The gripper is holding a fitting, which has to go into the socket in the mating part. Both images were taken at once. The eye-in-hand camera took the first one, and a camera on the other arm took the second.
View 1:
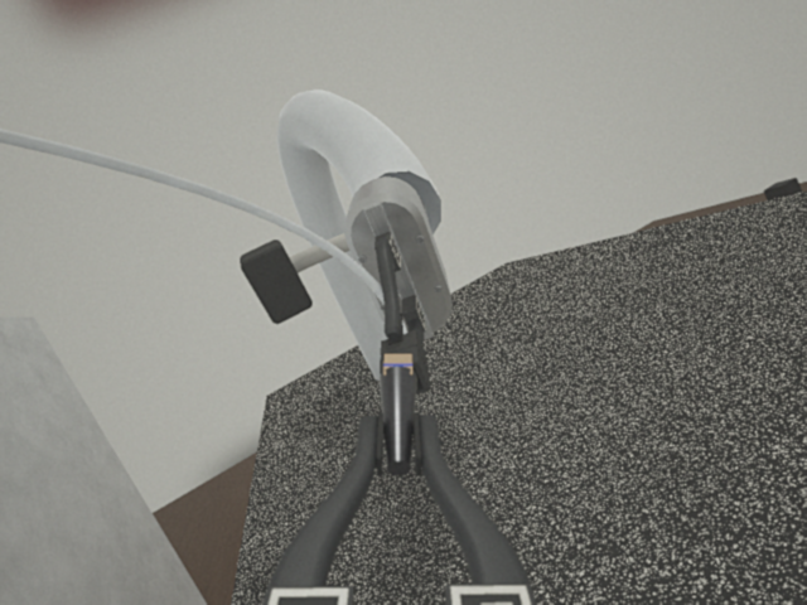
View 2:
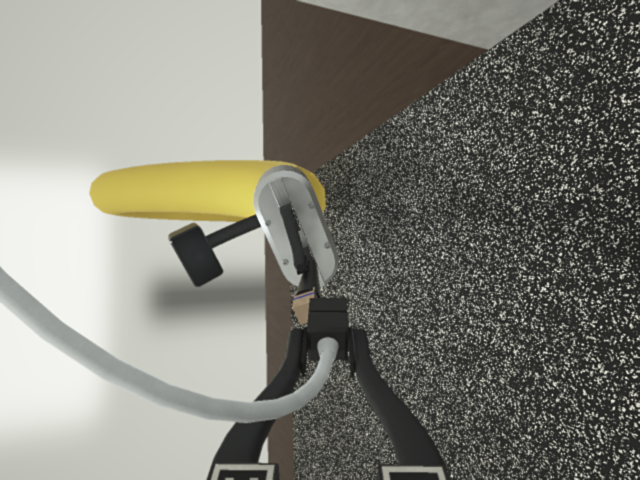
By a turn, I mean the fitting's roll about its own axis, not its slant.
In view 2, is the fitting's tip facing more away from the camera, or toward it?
Toward
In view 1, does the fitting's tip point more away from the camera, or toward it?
Away
